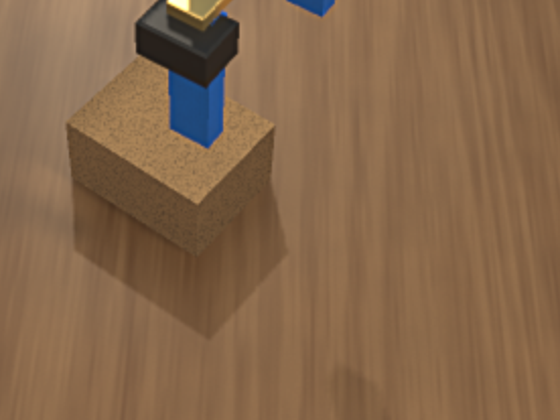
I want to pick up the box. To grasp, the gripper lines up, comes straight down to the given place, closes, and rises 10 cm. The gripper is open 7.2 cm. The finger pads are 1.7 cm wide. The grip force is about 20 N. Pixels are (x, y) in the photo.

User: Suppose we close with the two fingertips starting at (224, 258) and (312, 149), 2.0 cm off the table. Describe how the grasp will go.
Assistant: The fingers miss it, and close on air.
